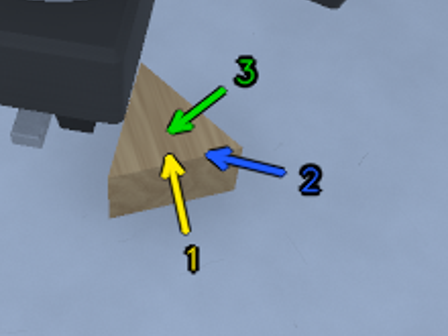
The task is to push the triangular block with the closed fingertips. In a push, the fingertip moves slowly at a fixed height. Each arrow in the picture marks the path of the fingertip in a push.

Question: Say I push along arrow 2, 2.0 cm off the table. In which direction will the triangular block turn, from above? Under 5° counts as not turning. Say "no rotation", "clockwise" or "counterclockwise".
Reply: no rotation
